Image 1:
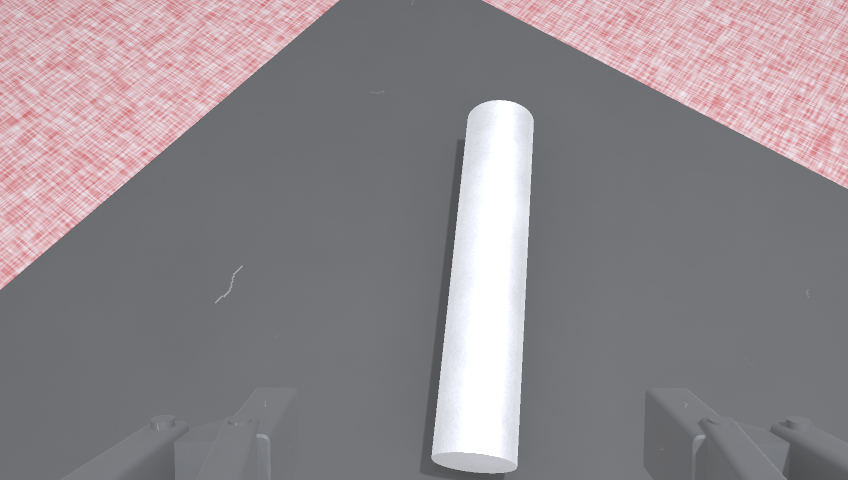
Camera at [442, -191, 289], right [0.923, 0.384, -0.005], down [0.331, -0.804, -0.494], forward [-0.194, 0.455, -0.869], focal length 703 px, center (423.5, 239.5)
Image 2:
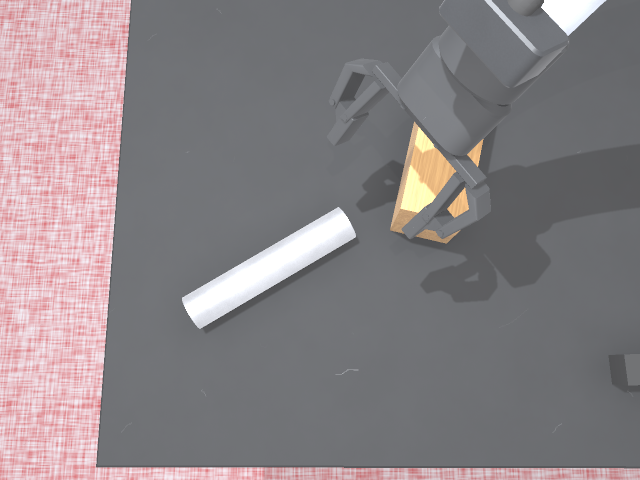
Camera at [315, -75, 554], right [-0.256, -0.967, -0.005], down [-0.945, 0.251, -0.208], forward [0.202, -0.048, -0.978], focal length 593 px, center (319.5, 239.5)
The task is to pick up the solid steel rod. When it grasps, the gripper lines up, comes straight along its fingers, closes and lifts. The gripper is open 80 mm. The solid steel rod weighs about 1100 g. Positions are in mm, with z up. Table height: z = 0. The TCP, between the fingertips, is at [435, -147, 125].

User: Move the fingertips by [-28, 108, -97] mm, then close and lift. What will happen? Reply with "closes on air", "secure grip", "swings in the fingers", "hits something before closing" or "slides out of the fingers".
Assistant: slides out of the fingers
